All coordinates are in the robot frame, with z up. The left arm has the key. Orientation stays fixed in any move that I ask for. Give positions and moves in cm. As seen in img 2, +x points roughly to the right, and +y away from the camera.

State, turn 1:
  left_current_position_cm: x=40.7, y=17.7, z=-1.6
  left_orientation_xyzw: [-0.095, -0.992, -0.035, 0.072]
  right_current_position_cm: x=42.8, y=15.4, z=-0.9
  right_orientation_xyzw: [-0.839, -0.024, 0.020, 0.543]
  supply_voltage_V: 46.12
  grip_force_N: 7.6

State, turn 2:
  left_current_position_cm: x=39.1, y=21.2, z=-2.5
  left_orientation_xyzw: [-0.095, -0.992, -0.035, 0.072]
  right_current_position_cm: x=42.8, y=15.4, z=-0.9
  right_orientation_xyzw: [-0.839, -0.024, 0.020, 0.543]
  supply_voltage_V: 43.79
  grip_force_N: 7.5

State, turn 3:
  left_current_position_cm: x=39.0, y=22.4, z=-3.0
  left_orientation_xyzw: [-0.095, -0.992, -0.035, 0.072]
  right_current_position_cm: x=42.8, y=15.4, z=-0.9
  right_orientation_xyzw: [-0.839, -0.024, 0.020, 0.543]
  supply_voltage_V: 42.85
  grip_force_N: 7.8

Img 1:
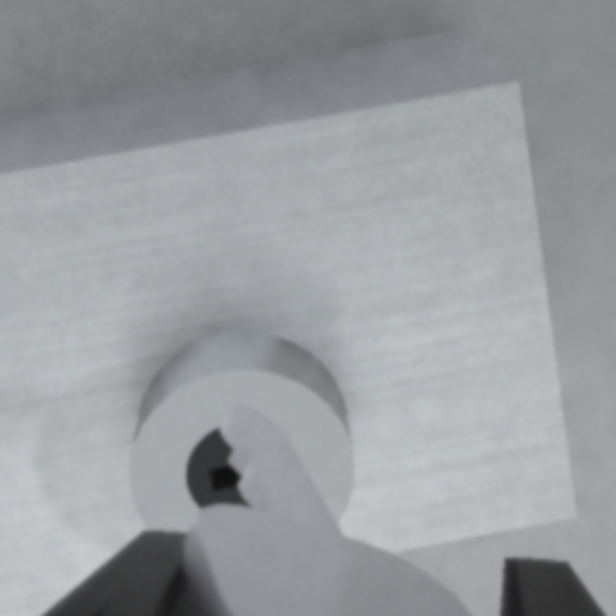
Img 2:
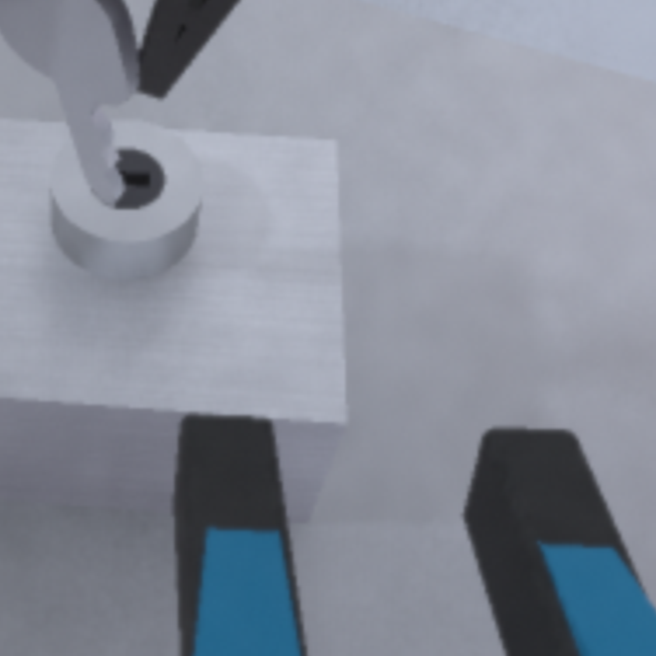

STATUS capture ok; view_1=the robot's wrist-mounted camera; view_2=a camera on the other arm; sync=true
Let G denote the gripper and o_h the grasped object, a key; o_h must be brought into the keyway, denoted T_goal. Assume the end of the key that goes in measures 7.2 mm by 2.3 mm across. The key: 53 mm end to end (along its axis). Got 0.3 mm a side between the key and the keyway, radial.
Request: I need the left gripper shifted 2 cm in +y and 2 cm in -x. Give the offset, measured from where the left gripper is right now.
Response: x=-2.0, y=2.0, z=0.0

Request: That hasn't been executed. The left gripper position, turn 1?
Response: x=40.7, y=17.7, z=-1.6

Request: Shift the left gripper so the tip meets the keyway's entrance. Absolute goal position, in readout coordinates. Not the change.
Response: x=39.2, y=23.7, z=-4.1
